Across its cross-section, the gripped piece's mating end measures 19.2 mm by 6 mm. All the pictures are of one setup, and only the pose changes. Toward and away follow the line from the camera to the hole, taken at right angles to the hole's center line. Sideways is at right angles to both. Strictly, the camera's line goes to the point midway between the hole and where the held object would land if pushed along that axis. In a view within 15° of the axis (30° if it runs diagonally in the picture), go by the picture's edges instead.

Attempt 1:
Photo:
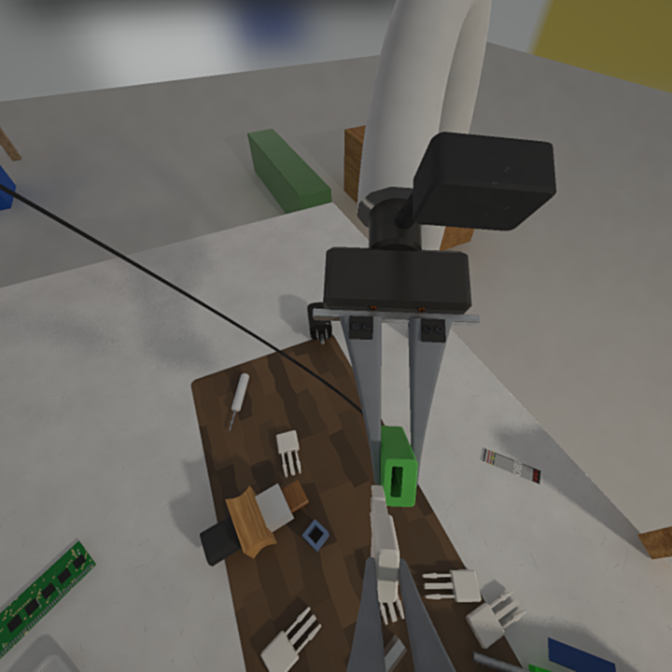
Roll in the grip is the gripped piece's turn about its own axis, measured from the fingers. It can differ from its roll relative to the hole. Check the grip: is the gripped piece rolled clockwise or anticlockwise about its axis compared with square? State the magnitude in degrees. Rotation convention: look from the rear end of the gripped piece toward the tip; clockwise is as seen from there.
0 deg

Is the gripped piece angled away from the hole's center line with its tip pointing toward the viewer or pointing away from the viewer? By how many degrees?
0 deg

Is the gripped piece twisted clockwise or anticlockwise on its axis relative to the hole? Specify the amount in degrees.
0 deg

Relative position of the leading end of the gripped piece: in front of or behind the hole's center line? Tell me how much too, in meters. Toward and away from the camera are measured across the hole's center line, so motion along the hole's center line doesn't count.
in front, 0.006 m

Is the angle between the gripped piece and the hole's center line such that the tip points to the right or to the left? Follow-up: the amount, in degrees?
0 deg
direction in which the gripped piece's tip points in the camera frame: [0.02, -0.13, 0.99]

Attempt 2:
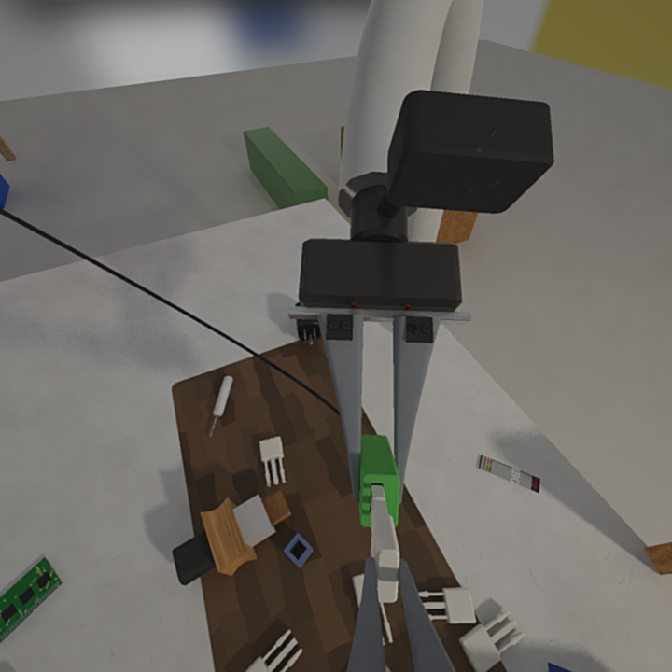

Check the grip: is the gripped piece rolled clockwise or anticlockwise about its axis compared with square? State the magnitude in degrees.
0 deg

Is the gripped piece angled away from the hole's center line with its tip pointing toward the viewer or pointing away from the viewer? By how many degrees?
0 deg

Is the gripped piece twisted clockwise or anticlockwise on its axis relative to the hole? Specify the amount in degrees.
0 deg

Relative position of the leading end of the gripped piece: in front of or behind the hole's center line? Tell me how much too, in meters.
0.000 m

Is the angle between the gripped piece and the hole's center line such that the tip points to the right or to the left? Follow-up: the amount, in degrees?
0 deg
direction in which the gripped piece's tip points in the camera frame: [0.02, -0.13, 0.99]

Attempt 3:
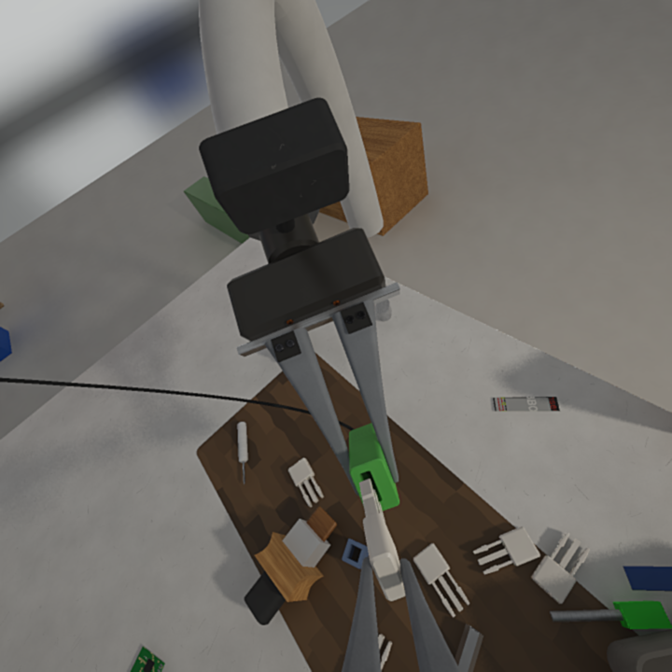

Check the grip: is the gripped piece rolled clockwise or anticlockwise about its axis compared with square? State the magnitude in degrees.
anticlockwise, 23 deg

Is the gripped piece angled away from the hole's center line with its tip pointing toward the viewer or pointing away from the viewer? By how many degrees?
toward, 6 deg

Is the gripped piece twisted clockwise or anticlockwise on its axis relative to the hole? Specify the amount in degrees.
clockwise, 1 deg

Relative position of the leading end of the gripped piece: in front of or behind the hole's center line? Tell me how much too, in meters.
in front, 0.003 m

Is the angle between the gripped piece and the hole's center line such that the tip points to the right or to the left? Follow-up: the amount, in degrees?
left, 4 deg
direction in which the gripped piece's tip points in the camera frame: [-0.07, -0.23, 0.97]

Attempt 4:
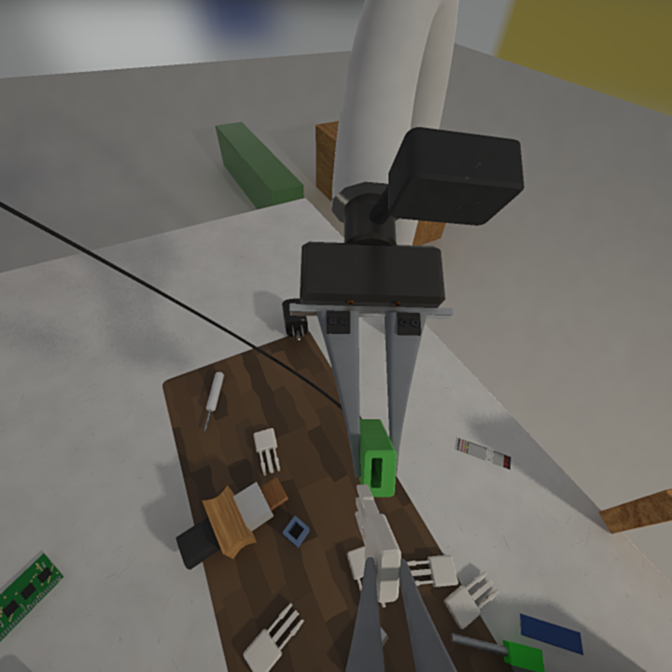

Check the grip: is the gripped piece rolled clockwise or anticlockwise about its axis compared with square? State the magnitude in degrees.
0 deg

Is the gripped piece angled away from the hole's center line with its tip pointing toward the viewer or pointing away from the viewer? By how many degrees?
toward, 2 deg

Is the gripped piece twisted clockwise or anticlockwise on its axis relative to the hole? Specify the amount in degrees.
0 deg

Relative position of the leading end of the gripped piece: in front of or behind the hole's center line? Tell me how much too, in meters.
in front, 0.003 m

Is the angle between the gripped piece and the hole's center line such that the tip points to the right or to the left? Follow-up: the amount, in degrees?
left, 6 deg
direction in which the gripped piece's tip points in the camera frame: [-0.17, -0.15, 0.97]

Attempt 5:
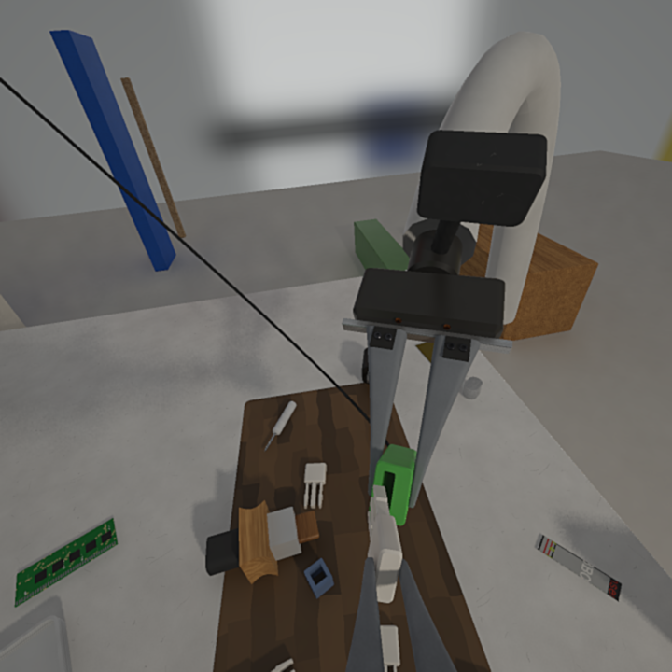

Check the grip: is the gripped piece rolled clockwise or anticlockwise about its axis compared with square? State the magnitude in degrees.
clockwise, 8 deg

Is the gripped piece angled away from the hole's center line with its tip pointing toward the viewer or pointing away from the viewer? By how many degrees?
toward, 8 deg

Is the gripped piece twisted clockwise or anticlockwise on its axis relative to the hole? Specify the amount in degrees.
clockwise, 2 deg

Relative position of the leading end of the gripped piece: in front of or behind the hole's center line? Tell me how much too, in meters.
behind, 0.005 m

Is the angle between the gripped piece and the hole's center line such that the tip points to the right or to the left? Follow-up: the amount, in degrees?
left, 19 deg
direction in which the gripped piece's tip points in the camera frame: [0.02, -0.13, 0.99]

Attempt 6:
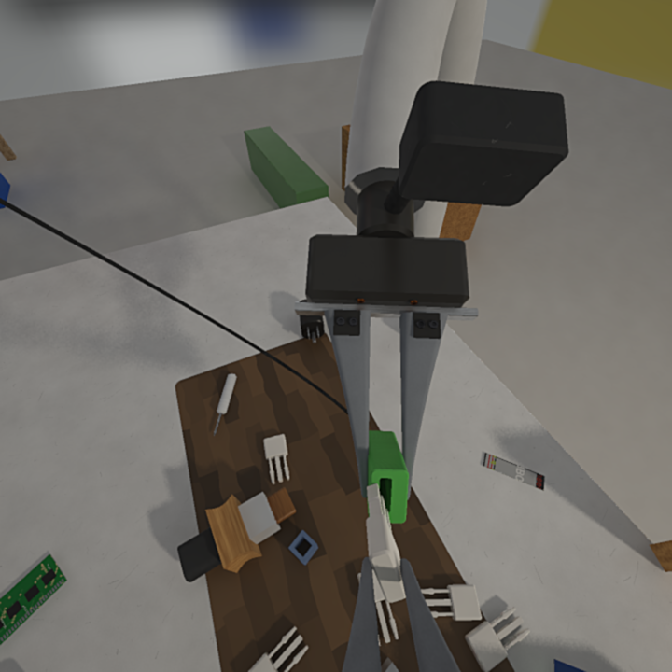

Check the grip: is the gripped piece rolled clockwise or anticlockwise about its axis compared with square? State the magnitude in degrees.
anticlockwise, 22 deg

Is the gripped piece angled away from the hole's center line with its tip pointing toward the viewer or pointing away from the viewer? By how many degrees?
toward, 1 deg

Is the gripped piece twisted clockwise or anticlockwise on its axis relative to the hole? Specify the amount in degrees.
anticlockwise, 22 deg

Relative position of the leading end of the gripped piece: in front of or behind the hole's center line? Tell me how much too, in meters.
behind, 0.001 m

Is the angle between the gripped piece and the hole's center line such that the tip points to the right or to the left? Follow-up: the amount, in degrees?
0 deg
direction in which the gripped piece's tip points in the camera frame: [0.02, -0.15, 0.99]

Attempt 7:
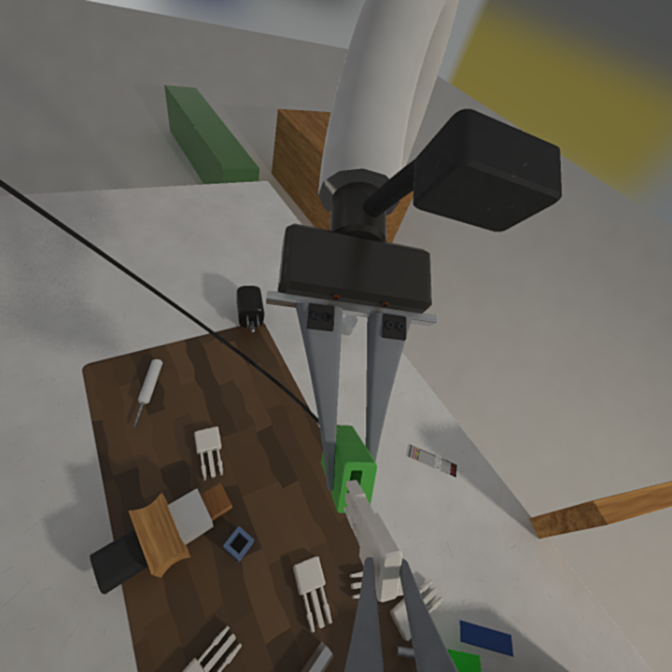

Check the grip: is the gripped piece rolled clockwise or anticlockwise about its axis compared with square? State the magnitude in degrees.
clockwise, 1 deg

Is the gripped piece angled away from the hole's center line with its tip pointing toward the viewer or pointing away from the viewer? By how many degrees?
toward, 6 deg

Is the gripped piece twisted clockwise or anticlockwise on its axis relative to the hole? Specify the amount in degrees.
anticlockwise, 7 deg

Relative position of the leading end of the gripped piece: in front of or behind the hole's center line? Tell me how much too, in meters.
in front, 0.004 m

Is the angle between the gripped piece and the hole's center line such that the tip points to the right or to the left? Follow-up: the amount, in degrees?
left, 3 deg
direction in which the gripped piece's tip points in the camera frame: [-0.30, -0.23, 0.92]
